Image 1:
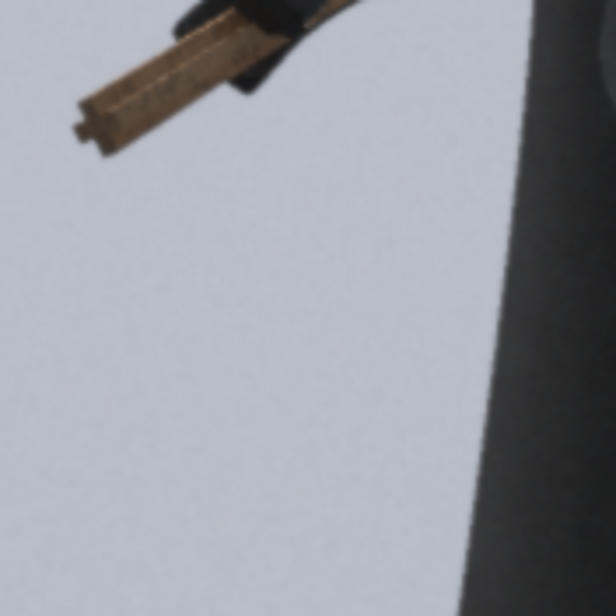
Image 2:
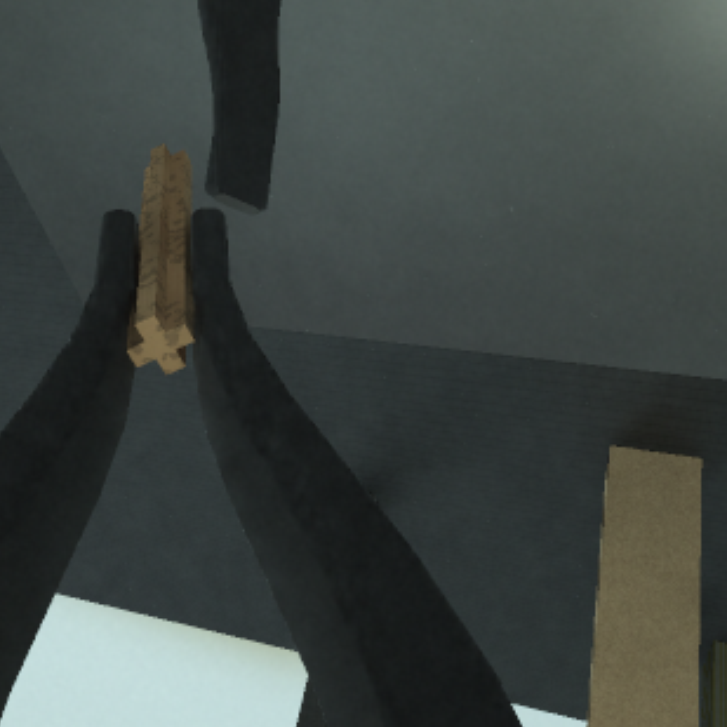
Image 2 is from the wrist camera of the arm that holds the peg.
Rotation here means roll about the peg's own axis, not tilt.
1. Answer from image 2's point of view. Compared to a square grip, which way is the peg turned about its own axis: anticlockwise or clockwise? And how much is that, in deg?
27° anticlockwise
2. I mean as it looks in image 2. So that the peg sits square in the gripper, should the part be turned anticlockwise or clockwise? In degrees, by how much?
27° clockwise
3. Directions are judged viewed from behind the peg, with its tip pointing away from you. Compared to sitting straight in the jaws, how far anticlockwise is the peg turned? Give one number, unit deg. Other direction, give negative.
27
